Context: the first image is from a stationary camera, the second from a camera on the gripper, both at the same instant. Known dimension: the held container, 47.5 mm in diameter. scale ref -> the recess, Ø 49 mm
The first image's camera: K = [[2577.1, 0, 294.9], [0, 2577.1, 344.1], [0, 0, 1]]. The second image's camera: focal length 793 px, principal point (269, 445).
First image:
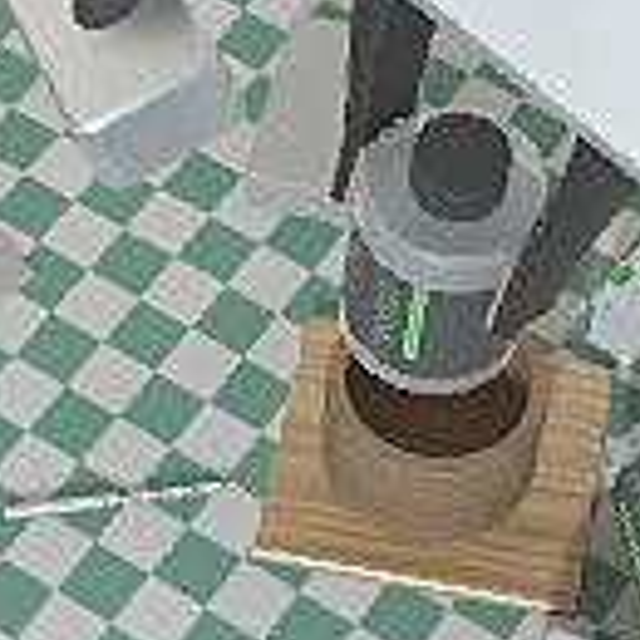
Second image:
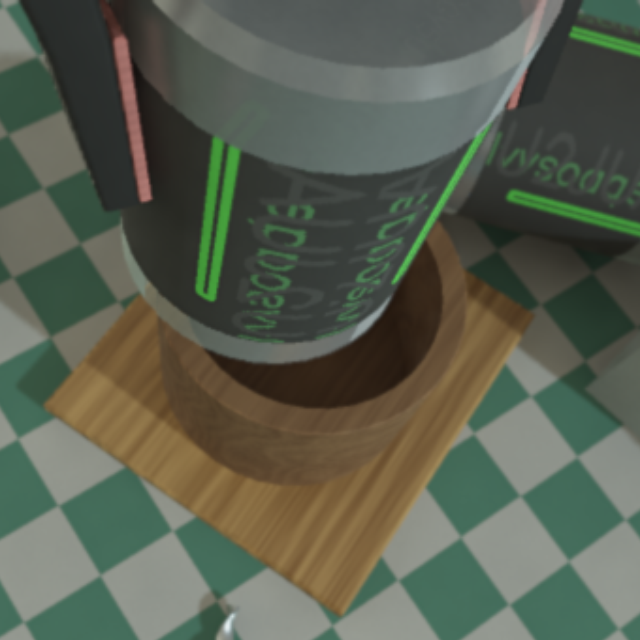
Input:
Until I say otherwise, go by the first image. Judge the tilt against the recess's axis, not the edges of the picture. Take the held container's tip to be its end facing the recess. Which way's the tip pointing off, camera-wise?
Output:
Away from the camera.
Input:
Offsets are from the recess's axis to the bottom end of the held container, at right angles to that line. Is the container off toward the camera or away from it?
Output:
away
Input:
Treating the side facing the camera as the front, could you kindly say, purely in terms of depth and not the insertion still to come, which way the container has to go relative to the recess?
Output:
Toward the front
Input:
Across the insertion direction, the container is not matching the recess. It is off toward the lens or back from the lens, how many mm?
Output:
Back from the lens, 9.9 mm.
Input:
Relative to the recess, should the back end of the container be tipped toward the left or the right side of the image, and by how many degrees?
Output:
Toward the left side, 2 degrees
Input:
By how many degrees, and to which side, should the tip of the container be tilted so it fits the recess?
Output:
2° to the right
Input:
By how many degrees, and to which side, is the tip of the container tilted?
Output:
2° to the left
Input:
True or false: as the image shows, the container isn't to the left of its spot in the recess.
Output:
False
